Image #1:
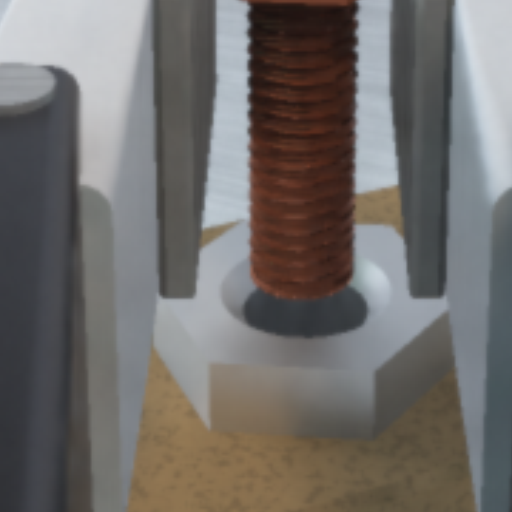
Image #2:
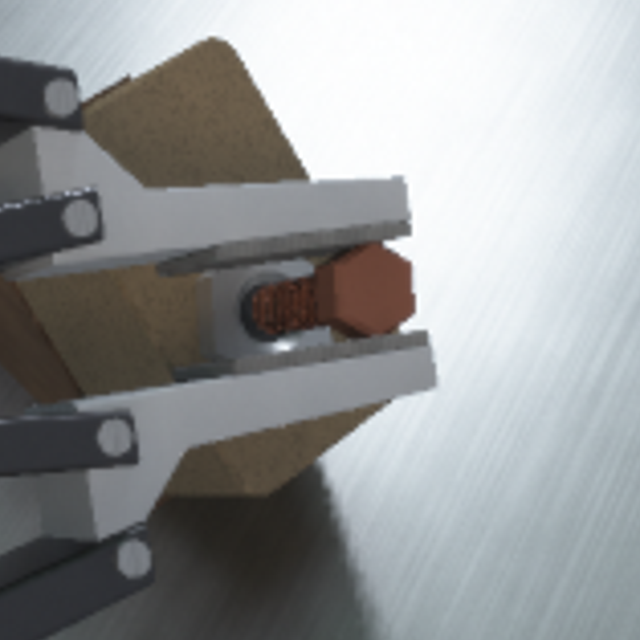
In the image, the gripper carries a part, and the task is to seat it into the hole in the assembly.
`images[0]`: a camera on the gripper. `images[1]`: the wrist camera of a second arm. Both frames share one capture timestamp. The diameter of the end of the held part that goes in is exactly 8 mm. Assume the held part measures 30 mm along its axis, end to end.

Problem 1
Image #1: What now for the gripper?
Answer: It's lined up and straight, so slide it straight in.
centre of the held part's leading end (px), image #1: [301, 273]
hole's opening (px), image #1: [305, 289]
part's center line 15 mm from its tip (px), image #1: [302, 89]
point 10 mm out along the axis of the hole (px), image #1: [306, 169]
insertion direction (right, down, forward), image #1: [-0.01, 0.95, 0.32]
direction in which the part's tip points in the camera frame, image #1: [-0.01, 0.95, 0.32]
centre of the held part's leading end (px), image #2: [274, 309]
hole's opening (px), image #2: [272, 312]
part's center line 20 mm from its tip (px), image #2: [340, 296]
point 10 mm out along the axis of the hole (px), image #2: [303, 305]
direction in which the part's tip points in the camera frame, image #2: [-0.37, 0.07, 0.93]
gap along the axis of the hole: 1.6 mm
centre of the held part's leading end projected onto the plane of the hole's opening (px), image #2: [269, 310]
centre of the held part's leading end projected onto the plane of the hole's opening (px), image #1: [301, 293]
